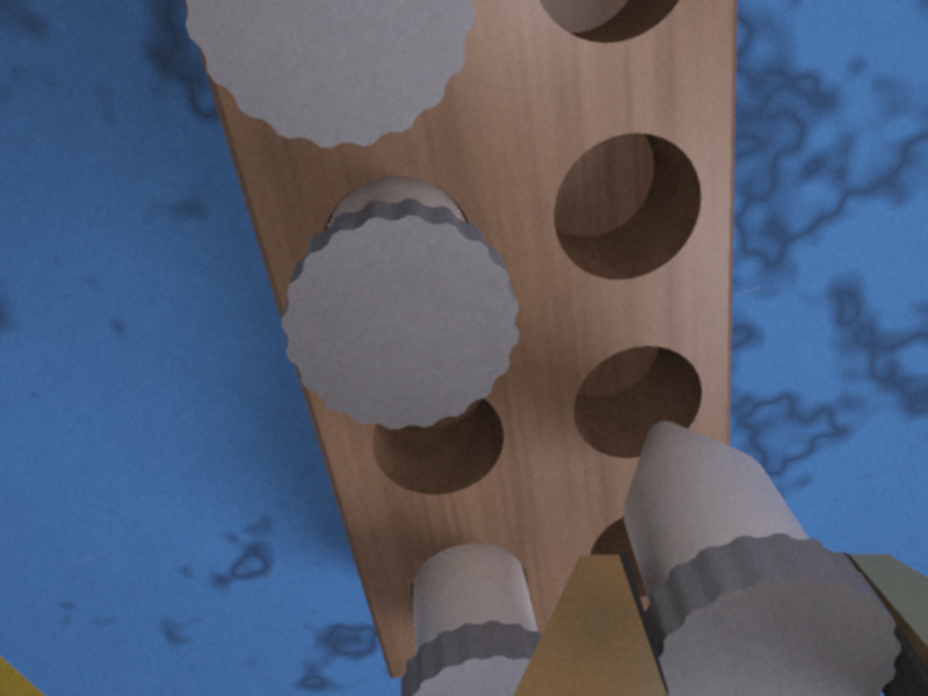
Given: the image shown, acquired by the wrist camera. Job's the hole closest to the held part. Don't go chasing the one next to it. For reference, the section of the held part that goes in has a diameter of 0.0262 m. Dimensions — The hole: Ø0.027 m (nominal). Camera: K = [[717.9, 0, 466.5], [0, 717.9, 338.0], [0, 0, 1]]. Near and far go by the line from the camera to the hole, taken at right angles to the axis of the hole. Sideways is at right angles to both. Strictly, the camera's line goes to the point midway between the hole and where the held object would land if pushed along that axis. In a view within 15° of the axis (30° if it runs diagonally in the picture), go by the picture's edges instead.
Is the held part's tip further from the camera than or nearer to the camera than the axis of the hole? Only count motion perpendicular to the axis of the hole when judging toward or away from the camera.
Further
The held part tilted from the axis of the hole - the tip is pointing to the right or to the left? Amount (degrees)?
4° right
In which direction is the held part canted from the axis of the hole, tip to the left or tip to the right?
Right
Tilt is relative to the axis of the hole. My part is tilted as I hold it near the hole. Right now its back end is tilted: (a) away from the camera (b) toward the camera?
b
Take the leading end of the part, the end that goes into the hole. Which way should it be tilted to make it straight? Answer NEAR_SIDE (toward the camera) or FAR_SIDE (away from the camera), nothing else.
NEAR_SIDE
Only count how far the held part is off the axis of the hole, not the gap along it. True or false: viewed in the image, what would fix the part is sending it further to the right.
False
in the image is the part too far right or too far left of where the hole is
too far right
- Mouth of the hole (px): (638, 404)
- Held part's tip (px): (663, 434)
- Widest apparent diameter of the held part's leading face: 32 px
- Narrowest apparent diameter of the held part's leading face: 26 px
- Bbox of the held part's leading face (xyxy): [647, 421, 679, 448]
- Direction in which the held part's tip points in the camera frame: [-0.01, -0.42, 0.91]
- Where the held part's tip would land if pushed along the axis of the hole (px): (658, 426)
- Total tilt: 6°
